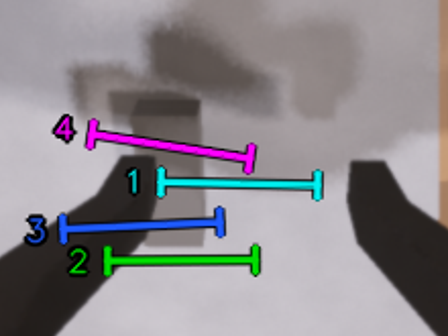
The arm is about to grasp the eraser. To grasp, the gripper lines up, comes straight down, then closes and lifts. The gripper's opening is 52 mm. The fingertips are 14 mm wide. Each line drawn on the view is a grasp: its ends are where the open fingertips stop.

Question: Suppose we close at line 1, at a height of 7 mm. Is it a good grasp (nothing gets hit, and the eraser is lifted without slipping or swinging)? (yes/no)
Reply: no
